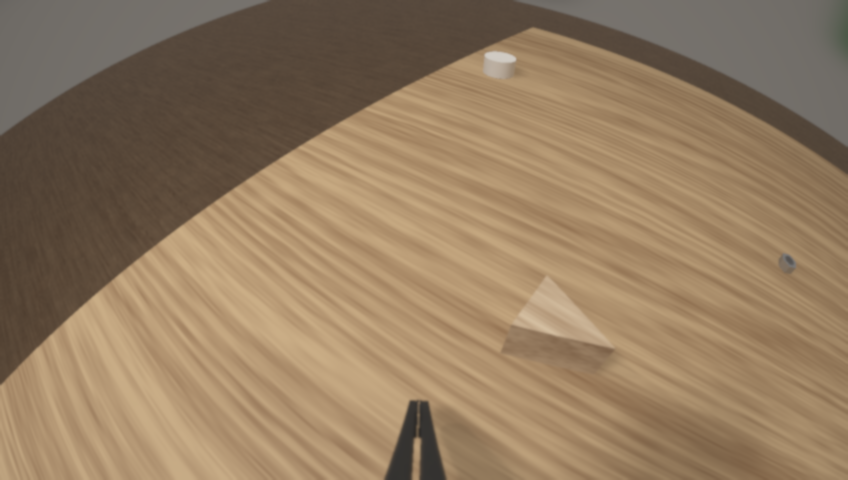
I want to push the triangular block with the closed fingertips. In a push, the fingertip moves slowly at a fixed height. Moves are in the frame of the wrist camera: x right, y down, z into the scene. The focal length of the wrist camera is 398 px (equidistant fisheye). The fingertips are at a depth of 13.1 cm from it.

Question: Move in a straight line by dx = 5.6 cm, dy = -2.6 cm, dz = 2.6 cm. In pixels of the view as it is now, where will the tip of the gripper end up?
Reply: (554, 317)

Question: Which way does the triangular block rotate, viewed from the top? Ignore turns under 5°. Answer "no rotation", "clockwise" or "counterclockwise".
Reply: clockwise

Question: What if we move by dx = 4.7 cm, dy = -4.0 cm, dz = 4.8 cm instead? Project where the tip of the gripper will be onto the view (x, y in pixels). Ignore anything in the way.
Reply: (522, 279)
